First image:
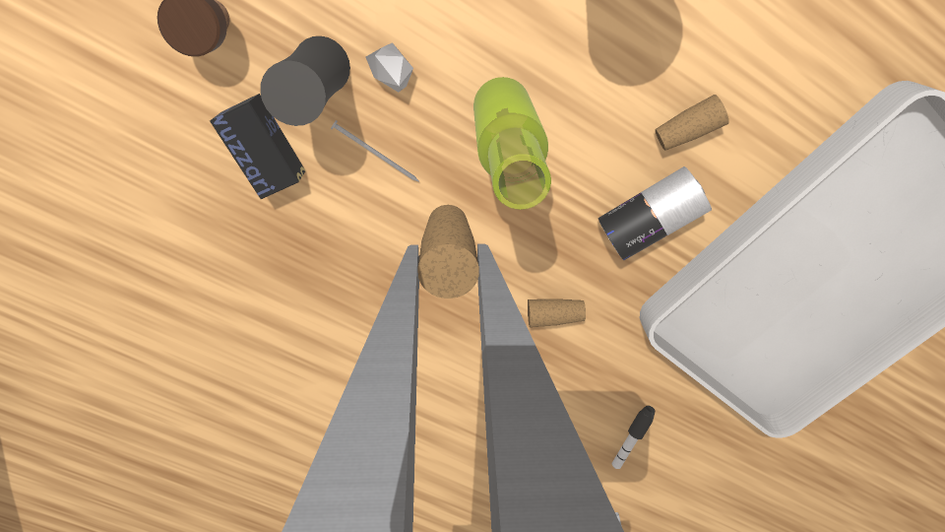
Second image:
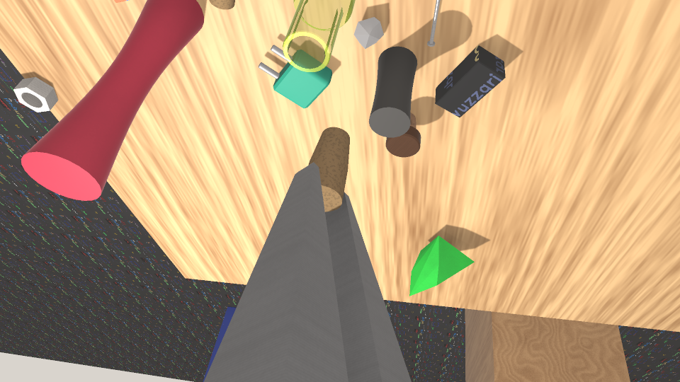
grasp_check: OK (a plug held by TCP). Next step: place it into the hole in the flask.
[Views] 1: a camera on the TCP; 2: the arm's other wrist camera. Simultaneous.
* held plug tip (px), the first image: (447, 222)
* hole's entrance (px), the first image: (521, 182)
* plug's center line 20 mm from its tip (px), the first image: (448, 252)
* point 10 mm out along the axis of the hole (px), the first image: (524, 193)
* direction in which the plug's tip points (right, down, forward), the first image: [-0.04, -0.47, 0.88]
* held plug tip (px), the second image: (335, 137)
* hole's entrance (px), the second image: (306, 52)
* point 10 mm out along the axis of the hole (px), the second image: (301, 68)
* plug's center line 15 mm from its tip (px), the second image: (328, 165)
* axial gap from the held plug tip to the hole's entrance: 2.77 cm
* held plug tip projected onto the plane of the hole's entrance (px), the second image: (346, 92)
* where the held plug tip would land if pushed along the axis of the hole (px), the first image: (448, 189)

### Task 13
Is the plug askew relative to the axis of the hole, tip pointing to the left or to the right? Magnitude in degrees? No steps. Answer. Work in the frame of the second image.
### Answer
1 degree right

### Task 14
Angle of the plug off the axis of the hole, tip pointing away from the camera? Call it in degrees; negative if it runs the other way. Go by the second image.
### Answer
+1

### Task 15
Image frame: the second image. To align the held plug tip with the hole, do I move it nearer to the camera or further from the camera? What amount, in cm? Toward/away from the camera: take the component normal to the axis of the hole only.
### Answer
1.39 cm nearer

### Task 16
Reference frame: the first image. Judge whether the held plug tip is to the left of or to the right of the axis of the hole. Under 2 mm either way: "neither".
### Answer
left

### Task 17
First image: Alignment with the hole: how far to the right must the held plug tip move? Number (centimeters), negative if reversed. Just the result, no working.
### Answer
+2.49
